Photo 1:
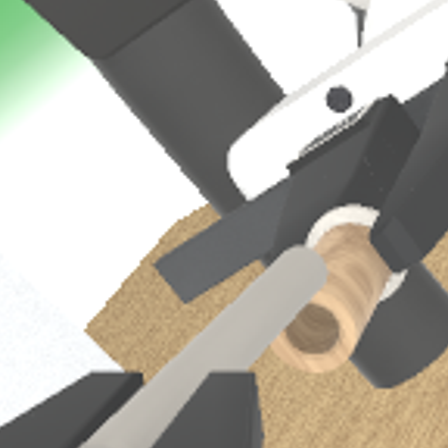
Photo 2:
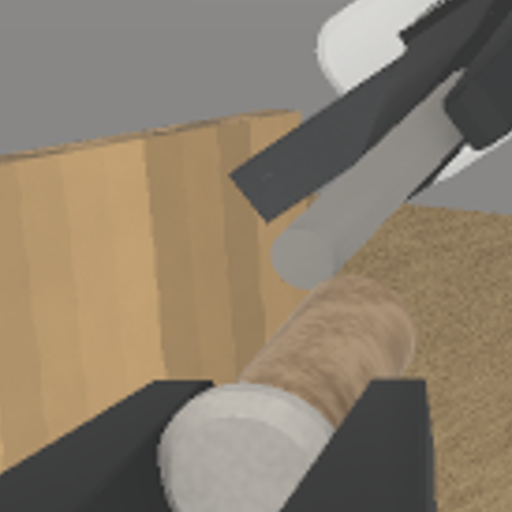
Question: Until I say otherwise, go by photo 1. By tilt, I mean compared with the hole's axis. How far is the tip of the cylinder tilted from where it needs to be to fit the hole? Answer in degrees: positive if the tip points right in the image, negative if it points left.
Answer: +6°

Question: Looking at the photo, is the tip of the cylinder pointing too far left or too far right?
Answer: It's pointing too far right.

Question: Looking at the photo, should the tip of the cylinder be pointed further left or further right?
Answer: It should be pointed further left.

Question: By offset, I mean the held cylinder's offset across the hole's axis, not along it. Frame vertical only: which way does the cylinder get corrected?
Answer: Toward the bottom

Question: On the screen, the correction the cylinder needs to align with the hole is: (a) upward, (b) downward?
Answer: (b) downward
